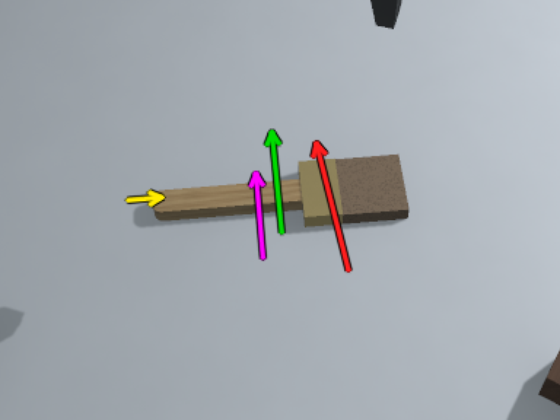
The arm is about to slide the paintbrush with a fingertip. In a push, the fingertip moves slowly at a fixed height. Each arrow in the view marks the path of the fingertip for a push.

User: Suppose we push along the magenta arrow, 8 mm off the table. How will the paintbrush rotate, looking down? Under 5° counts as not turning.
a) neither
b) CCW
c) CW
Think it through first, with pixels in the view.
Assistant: The push goes from [263, 257] to [256, 173].
In the view, it goes mostly up.
The center of mass is at [303, 194].
The push's line passes left of the center of mass.
Pushing up, left of the center of mass, turns it clockwise.
Answer: c
